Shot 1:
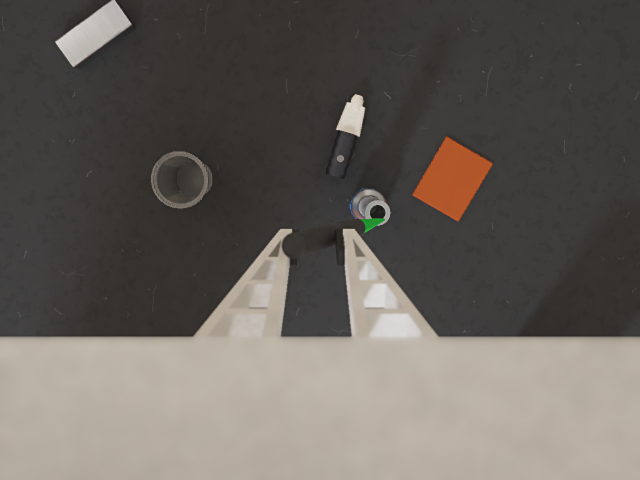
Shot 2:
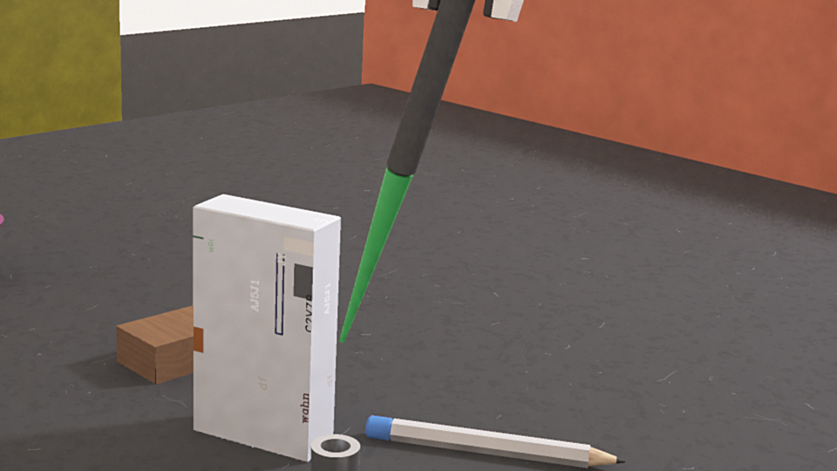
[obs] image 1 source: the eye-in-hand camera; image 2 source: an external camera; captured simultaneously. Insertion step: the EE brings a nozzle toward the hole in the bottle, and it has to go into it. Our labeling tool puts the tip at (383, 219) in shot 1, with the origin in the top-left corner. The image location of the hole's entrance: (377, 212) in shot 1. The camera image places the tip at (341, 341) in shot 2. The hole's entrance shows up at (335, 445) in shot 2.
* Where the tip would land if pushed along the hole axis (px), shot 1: (377, 215)

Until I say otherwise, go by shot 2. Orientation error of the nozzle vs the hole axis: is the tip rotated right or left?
Left

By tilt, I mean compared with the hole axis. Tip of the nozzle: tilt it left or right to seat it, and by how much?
Right by 14°
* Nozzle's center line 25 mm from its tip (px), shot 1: (371, 223)

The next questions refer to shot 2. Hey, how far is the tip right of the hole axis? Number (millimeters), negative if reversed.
1

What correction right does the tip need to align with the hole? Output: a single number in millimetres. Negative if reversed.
-1

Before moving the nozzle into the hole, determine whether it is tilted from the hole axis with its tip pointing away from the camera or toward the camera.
Away

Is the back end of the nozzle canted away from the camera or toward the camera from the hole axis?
Toward

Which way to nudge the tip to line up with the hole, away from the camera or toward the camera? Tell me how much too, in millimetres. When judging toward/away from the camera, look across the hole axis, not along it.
Toward, 1 mm
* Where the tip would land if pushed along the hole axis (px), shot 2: (338, 443)
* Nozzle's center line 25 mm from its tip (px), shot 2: (370, 257)
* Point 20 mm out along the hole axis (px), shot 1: (381, 215)
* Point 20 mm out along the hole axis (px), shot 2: (338, 373)
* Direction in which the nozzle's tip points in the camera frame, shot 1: [0.30, -0.09, 0.95]

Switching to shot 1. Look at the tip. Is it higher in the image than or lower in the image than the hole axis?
Lower

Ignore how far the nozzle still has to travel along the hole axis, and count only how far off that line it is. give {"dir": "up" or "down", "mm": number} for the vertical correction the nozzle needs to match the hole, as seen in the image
{"dir": "up", "mm": 1}

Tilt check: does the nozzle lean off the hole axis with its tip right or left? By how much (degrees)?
Right, 18°
